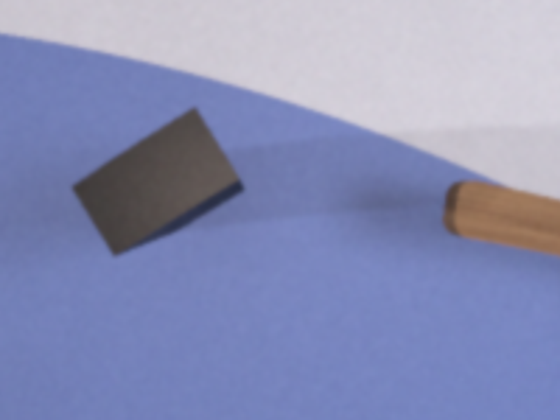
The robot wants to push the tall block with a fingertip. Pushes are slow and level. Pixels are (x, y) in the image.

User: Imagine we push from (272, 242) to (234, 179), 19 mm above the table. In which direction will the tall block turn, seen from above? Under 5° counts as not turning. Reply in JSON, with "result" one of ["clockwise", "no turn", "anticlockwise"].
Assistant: {"result": "anticlockwise"}
